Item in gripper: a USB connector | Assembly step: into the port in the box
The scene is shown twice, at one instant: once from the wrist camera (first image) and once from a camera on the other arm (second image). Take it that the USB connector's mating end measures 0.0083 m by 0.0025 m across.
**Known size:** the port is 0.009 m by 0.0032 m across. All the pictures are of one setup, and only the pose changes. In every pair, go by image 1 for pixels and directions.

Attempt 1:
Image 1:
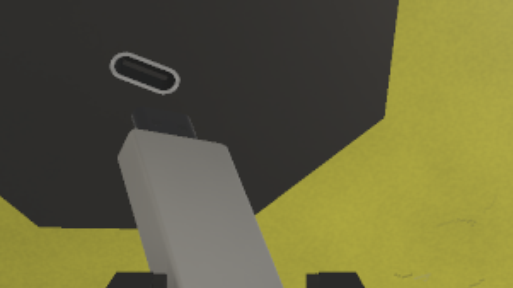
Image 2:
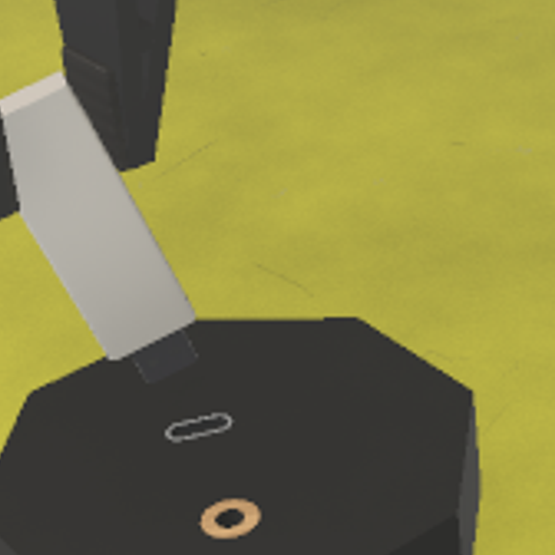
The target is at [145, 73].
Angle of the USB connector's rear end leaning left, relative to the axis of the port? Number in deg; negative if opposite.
-13
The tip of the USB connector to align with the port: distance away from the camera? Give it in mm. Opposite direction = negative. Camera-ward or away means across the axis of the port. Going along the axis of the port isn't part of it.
1
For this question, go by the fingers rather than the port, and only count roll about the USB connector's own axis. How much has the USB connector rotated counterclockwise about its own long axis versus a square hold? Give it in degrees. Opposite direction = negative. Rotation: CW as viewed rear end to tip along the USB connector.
-25
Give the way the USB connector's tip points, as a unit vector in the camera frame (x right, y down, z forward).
[-0.29, -0.51, 0.81]

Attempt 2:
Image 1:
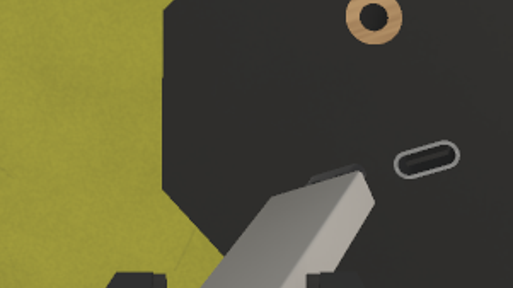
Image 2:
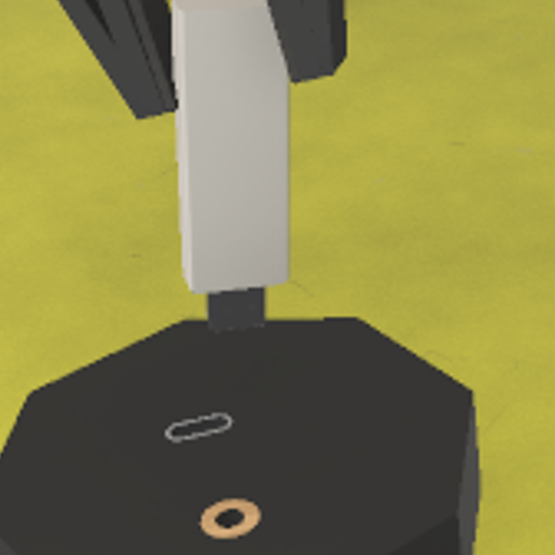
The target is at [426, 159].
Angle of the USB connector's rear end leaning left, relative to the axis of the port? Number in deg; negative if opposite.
6
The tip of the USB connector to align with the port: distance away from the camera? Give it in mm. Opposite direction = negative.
2
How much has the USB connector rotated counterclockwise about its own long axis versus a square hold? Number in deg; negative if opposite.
25
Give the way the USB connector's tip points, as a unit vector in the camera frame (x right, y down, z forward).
[0.33, -0.26, 0.91]

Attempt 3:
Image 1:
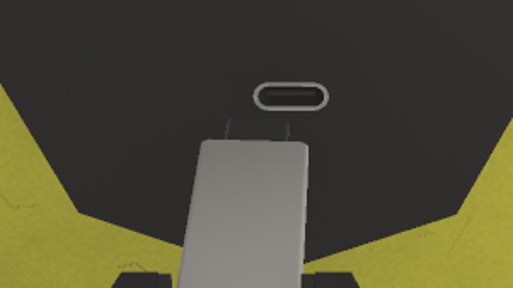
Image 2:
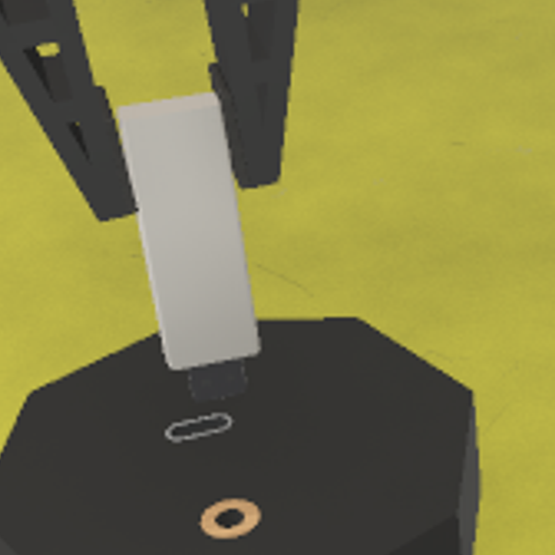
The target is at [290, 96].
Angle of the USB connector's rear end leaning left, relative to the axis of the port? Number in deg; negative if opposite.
2
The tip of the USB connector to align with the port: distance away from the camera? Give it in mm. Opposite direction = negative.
-2
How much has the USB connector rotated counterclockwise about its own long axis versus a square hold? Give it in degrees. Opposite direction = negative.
0
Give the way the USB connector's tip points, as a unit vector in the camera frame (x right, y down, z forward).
[0.05, -0.48, 0.88]
